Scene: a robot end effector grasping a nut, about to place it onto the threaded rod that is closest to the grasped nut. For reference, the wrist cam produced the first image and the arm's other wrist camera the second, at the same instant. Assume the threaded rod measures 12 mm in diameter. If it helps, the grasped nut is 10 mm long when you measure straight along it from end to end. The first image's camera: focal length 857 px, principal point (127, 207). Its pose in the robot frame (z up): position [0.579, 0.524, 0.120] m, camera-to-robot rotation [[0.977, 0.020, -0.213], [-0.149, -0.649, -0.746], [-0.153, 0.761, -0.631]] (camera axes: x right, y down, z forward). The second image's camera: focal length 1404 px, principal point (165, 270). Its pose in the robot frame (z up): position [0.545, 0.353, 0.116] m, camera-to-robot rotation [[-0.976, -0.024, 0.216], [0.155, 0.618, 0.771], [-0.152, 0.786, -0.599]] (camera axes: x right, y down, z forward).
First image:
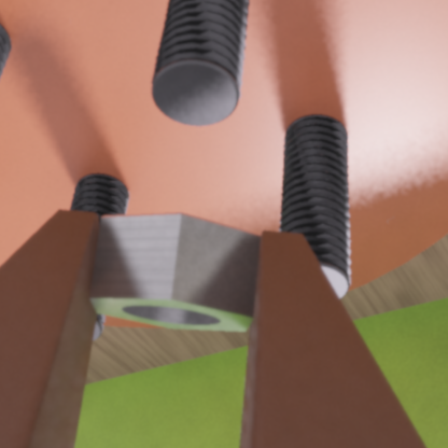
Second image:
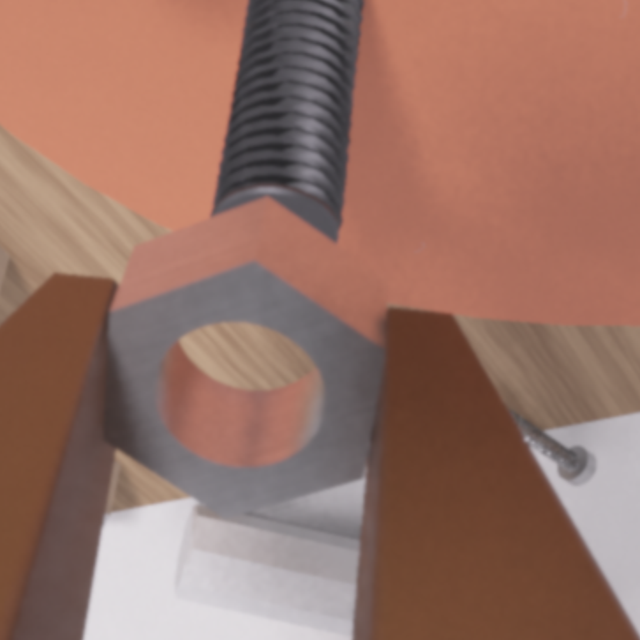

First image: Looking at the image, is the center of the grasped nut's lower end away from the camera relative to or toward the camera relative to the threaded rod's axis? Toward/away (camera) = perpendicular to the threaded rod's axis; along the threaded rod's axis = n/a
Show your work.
The first image: leading end at (180, 235), threaded rod at (194, 96)
The second image: leading end at (252, 323), threaded rod at (274, 232)
Let g be the gap along the axis, d the offset away from the first image's camera, and s the offset to the right in the first image
s ≈ 0.8 mm
In the first image it looks 17.4 mm out along the axis: 0.68 g + 0.73 d = 17.4
In the second image it looks 7.1 mm out along the axis: 0.78 g - 0.63 d - 0.01 s = 7.1
Solving: g = 16.2 mm, d = 8.8 mm
=> Away

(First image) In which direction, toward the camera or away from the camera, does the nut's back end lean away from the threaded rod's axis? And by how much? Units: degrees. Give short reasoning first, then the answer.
If it were straight, the nut would be seen about 52° from end-on
It's seen about 76° from end-on
Its back end leans 76 - 52 = 24° away from the camera, so its leading end points toward the camera
=> Away, 24°

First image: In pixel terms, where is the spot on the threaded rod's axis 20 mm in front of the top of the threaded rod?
(176, 213)

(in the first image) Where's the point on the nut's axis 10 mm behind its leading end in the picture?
(171, 314)

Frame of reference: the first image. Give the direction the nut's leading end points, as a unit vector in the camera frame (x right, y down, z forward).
[0.13, -0.95, 0.27]

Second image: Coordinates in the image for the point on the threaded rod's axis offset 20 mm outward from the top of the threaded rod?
(248, 424)

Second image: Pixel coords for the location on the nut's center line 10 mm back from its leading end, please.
(239, 395)

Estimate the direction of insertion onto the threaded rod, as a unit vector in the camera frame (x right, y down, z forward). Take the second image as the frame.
[0.15, -0.79, 0.60]

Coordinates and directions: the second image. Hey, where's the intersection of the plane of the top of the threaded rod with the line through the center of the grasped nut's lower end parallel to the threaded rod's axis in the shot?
(275, 167)

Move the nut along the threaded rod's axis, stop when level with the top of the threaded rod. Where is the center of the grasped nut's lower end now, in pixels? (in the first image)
(193, 143)

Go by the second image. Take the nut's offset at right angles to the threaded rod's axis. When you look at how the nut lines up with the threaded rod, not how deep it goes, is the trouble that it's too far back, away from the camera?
No

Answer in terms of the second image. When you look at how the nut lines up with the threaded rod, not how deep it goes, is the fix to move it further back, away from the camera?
Yes
